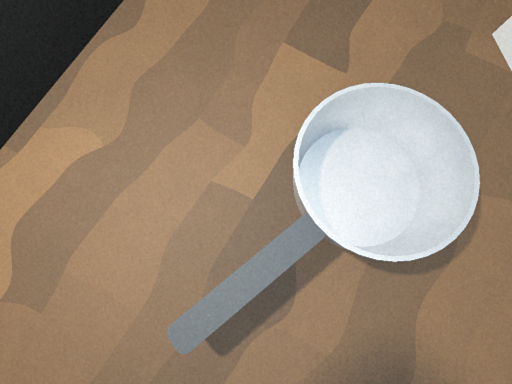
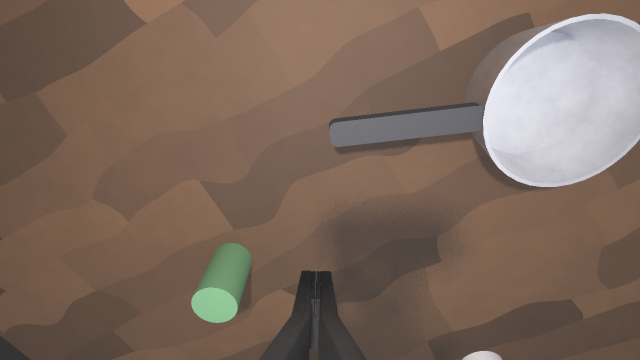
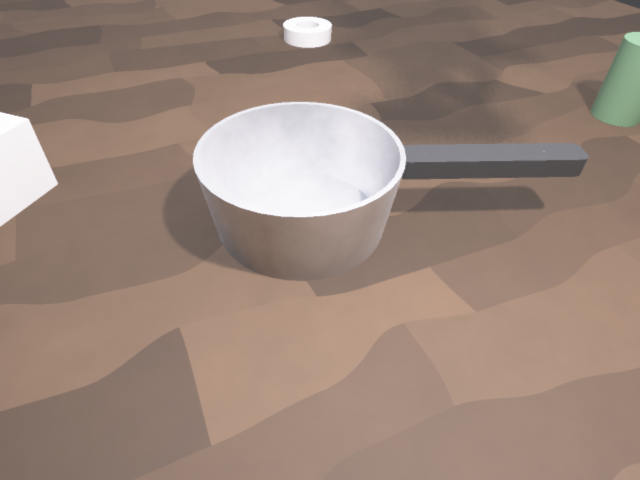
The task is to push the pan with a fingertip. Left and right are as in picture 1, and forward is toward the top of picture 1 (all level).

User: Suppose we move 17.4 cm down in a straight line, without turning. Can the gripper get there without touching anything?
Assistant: Yes.
